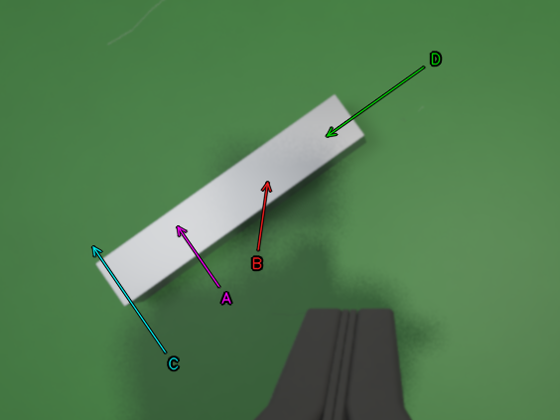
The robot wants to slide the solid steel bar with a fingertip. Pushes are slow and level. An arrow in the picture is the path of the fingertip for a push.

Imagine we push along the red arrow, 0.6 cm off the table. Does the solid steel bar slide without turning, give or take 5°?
No
